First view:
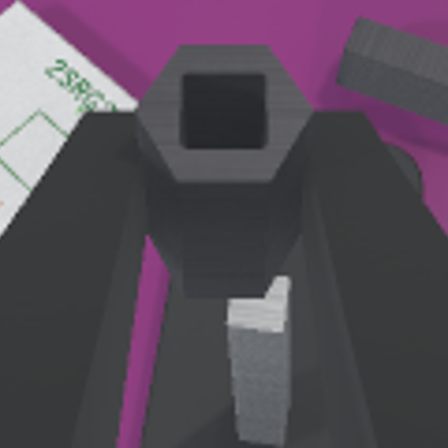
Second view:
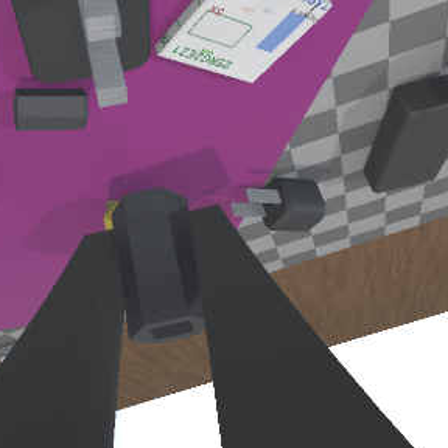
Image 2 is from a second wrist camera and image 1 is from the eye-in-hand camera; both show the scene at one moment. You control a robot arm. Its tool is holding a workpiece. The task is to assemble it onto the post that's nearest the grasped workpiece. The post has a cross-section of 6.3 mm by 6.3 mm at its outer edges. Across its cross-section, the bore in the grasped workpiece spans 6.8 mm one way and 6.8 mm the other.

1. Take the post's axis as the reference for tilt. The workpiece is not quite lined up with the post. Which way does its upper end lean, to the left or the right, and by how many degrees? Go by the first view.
To the right, 2°
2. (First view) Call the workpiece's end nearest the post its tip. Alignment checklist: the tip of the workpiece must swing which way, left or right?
right
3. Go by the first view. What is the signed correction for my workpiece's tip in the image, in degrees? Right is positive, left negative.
2°
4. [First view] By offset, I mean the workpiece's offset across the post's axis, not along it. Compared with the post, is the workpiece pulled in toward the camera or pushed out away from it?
Pulled in
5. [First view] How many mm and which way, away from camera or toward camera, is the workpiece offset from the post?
5.4 mm toward the camera.
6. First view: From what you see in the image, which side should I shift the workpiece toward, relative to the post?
The right
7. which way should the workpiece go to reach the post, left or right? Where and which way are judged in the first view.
right
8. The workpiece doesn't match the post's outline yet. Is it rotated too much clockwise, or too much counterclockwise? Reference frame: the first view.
It's rotated too much counterclockwise.
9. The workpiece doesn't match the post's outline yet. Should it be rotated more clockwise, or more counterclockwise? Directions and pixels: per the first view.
It should be rotated more clockwise.
